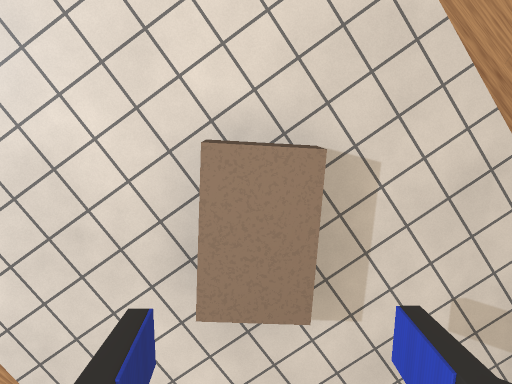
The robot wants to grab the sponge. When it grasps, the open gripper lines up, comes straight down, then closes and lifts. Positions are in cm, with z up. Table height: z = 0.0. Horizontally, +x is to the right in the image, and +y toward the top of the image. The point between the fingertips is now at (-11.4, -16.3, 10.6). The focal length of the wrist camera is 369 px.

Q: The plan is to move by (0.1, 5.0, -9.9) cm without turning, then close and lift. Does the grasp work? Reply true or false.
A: true
